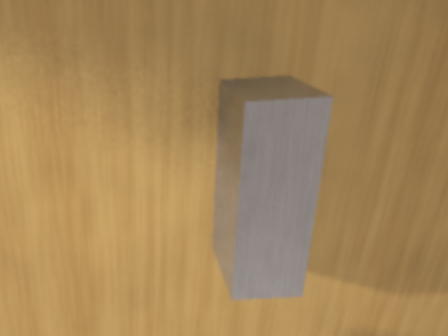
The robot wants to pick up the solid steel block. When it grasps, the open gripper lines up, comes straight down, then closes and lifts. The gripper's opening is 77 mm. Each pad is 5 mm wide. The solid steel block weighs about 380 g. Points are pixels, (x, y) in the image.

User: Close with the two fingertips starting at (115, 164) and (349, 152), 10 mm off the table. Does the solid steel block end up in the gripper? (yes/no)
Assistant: yes
